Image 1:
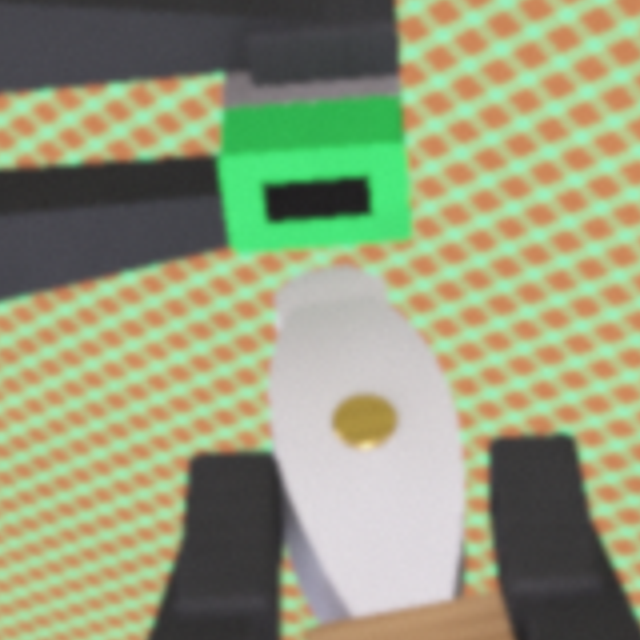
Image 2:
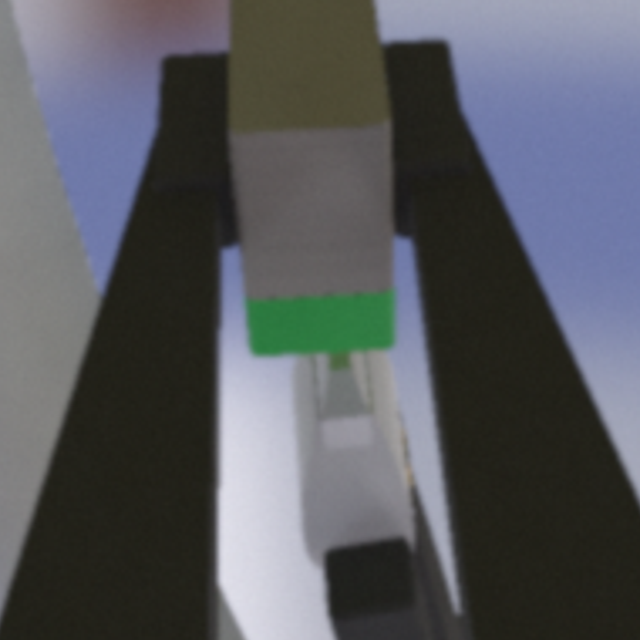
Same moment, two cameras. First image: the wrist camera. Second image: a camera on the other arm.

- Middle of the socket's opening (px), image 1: [317, 199]
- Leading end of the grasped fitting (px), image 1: [323, 277]
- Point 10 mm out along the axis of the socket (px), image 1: [319, 281]
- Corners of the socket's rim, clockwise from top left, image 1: [260, 182], [369, 174], [373, 216], [266, 224]
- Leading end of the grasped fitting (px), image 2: [338, 346]
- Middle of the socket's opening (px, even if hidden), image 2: [317, 265]
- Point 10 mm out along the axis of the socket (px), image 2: [322, 345]
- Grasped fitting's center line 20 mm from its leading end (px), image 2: [351, 459]
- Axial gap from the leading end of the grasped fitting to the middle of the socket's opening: 11 mm
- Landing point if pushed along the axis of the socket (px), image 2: [333, 259]
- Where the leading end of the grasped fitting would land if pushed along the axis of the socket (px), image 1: [321, 187]
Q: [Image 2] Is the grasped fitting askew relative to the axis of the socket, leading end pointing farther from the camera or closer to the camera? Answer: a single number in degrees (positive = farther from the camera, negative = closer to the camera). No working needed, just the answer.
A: -8
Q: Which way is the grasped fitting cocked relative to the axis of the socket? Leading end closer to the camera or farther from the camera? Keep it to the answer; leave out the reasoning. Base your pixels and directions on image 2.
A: Closer
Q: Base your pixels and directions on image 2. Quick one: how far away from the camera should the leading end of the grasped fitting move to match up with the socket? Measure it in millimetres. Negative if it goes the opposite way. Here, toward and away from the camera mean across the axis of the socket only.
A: -1
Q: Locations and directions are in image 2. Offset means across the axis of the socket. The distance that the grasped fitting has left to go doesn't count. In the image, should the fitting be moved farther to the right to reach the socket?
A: No
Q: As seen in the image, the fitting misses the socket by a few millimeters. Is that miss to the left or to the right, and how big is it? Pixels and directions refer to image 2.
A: To the right, 1 mm
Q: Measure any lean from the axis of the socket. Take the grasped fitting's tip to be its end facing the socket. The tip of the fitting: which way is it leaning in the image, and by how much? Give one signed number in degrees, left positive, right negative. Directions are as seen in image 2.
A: 2°
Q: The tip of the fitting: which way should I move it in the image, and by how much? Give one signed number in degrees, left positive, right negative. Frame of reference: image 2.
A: -2°
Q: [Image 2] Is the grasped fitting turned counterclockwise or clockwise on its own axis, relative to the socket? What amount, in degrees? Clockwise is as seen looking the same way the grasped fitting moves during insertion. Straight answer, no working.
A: 2° clockwise
